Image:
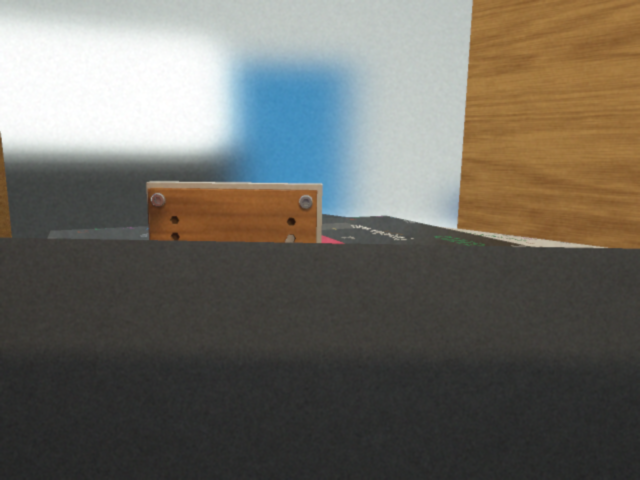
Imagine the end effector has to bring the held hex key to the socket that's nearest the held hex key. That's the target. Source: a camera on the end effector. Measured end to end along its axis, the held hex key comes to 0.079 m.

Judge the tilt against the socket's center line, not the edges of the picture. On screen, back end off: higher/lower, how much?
Higher, 3°
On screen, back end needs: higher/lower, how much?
Lower, 3°
